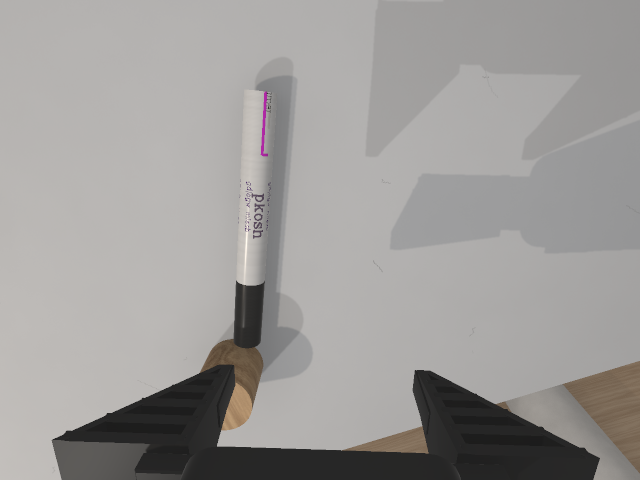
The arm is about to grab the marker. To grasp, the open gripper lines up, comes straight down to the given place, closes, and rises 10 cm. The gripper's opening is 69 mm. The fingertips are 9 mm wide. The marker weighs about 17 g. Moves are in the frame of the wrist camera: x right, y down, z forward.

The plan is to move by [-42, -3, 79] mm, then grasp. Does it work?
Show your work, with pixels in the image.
Open fingertips: [192, 322] and [308, 325]
Their height above the table: 7 mm
Way in: clear.
The fingers overlap it by 9 mm from their tips.
Width at the pads: 16 mm
Once gripped, the pads press on it head-on.
Weight: about 17 g
Center of mass: [253, 229], 59 mm horizontally from the middle of where it's gripped
The pads can hold that.
Answer: Yes.

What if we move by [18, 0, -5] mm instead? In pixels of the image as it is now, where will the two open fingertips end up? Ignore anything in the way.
[279, 380] and [465, 385]

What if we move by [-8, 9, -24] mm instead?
[192, 427] and [405, 434]

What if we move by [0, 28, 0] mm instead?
[234, 446] and [413, 452]

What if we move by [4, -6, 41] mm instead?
[260, 332] and [400, 336]
